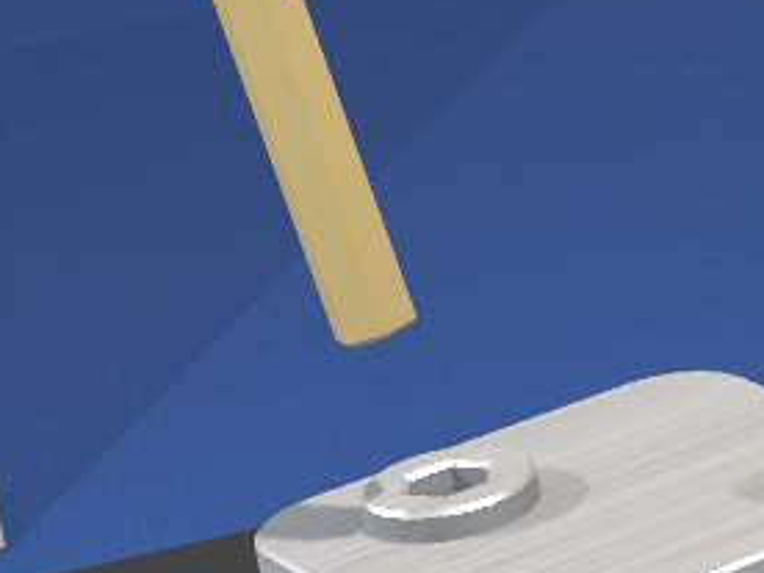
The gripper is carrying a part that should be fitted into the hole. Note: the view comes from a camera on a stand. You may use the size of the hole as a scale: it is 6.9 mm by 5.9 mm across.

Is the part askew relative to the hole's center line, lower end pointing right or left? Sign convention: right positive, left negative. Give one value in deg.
9
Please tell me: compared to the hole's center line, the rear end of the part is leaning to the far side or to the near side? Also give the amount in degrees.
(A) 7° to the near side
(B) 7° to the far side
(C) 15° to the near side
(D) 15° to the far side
B
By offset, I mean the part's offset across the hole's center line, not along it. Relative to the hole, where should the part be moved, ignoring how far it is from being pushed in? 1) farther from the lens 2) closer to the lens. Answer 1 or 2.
1
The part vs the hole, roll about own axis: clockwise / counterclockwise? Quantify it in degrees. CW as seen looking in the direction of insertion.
20° counterclockwise
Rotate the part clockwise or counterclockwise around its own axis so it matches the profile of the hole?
Clockwise
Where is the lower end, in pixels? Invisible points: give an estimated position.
[378, 333]
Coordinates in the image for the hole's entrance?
[447, 478]
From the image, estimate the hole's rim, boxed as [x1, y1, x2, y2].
[407, 461, 487, 494]
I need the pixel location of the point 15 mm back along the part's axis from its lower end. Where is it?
[308, 140]
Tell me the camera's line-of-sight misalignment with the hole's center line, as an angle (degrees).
69
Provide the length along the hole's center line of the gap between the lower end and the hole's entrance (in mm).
13.0
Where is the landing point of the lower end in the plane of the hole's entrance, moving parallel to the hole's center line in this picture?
[410, 497]
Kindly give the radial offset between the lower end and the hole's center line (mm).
4.0
